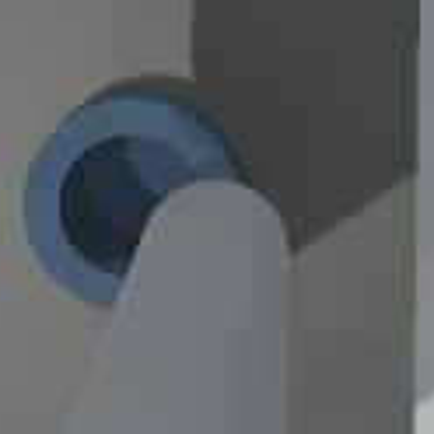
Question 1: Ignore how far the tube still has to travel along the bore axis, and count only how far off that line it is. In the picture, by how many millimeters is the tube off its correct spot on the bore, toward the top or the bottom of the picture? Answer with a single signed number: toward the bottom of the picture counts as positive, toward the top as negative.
+3.4 mm

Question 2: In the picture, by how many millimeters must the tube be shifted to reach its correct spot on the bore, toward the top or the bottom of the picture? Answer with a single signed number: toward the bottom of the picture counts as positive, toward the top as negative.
-3.4 mm

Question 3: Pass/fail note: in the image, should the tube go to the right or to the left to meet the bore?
To the left
